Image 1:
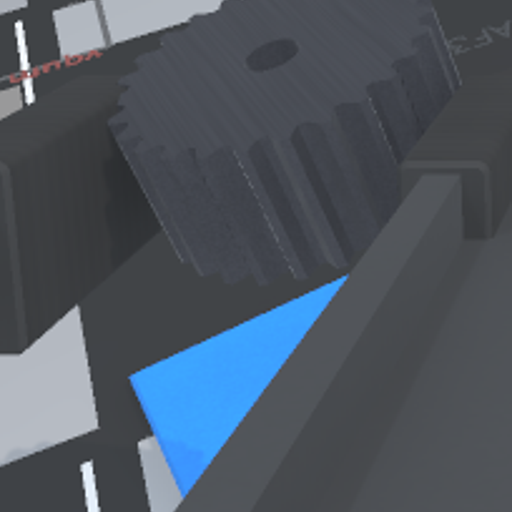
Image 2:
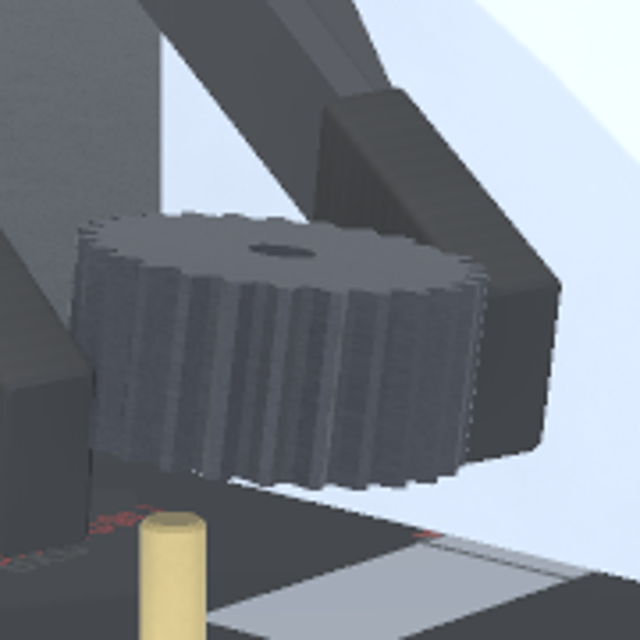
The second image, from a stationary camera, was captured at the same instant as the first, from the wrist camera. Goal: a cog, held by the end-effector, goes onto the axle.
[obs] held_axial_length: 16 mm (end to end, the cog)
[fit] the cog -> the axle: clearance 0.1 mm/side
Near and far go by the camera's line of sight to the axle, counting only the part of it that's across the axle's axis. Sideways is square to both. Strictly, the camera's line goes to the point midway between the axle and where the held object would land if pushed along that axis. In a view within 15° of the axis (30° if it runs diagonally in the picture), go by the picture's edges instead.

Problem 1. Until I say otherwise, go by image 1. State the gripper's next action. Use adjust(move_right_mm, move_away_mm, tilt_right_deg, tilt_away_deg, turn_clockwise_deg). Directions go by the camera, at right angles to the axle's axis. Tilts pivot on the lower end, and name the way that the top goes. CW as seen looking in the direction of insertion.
adjust(7.0, -3.1, 6, -2, 0)

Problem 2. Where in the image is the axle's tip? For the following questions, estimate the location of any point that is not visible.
(407, 215)

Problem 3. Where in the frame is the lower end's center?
(326, 175)

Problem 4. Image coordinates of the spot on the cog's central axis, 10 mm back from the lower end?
(293, 102)

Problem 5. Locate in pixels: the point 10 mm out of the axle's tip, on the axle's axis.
(387, 143)

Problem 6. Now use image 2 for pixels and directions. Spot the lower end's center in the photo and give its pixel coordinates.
(260, 440)

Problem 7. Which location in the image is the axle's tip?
(173, 518)

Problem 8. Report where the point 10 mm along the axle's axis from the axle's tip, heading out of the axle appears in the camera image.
(174, 403)

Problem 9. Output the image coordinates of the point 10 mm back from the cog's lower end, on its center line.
(273, 324)

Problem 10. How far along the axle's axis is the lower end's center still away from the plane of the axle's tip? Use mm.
6 mm

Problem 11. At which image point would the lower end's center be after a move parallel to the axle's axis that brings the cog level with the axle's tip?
(259, 510)

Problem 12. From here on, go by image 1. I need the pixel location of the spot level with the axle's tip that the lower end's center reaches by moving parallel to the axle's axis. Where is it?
(339, 218)

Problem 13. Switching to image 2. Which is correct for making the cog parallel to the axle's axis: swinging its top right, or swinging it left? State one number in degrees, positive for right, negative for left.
-6

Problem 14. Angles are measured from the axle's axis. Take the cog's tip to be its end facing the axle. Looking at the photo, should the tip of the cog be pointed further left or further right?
It should be pointed further right.

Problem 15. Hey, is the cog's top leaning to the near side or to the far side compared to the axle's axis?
Far side

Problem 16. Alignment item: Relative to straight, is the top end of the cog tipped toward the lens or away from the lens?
The top end is tipped 3° away from the lens.
